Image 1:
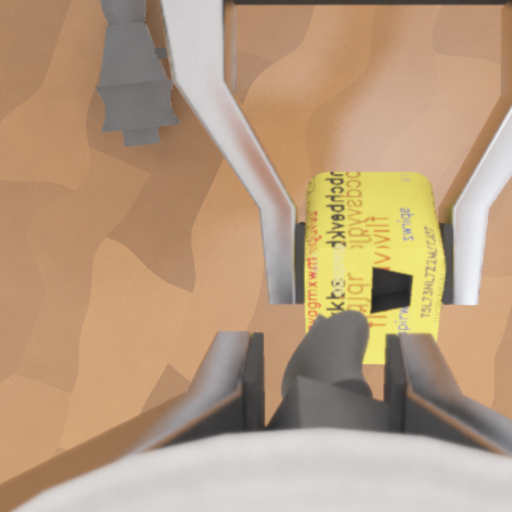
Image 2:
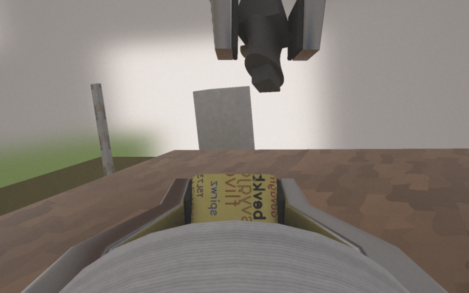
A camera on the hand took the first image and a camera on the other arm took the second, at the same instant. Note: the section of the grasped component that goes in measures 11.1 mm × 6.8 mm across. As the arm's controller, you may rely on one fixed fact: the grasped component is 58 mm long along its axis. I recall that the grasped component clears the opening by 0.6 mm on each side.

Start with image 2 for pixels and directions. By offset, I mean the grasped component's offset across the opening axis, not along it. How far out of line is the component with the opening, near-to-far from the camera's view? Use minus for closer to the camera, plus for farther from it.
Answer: -14.2 mm

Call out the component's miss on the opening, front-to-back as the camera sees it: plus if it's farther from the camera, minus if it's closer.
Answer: -14.2 mm

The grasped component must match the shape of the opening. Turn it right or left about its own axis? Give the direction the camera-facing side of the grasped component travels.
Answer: right
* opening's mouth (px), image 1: (391, 291)
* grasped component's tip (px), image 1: (324, 339)
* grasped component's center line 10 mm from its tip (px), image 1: (323, 386)
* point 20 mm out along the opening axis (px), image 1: (398, 364)
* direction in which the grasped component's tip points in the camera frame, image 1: [0.01, -0.64, 0.76]
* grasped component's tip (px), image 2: (265, 86)
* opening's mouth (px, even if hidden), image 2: (224, 181)
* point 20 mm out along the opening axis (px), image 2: (224, 126)
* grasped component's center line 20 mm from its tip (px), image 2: (264, 33)
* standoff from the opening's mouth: 28.2 mm
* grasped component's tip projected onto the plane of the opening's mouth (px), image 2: (267, 171)
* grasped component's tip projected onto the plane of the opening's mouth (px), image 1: (323, 232)
